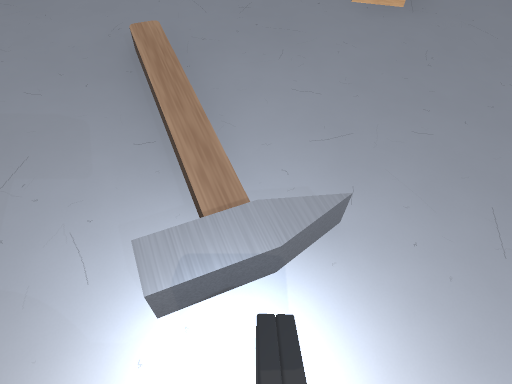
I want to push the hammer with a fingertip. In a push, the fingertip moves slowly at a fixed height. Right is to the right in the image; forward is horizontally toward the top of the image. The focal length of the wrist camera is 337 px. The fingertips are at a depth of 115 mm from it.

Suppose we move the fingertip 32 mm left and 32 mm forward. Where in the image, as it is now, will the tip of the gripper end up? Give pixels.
[192, 245]

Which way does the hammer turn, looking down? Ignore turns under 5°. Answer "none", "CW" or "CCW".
CW
